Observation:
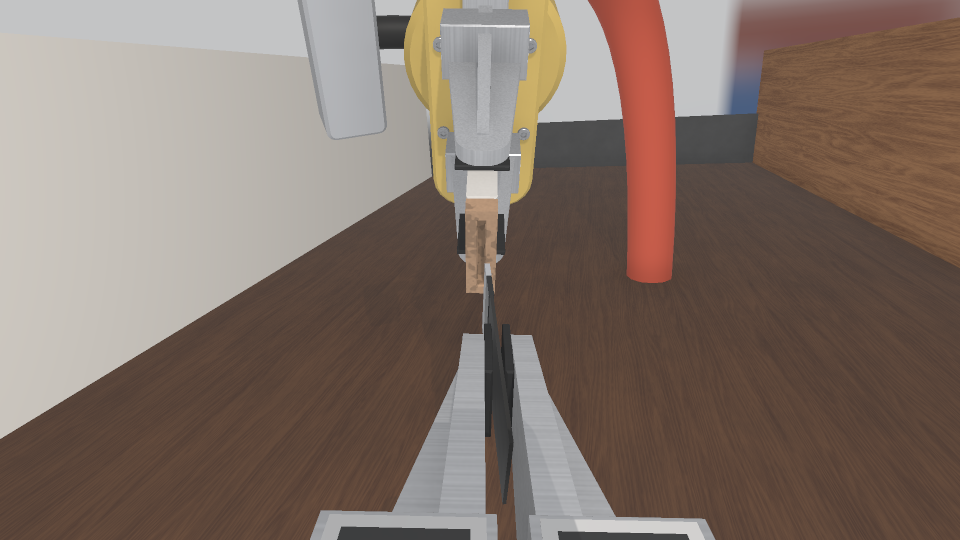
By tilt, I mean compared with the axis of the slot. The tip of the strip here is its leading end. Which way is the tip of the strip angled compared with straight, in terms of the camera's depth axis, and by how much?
Away from the camera, 2°
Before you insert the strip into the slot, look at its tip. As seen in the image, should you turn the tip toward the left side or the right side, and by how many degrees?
The right side, 5 degrees
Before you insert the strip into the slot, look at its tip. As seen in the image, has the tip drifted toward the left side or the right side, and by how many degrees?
The left side, 5 degrees
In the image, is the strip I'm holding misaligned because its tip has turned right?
No
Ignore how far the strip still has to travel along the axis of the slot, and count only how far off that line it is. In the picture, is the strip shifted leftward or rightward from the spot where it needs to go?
It's shifted rightward.
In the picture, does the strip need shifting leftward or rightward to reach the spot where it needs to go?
It needs shifting leftward.
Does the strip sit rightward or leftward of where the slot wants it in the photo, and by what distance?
Rightward, 1.3 mm
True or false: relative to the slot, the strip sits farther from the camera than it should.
True
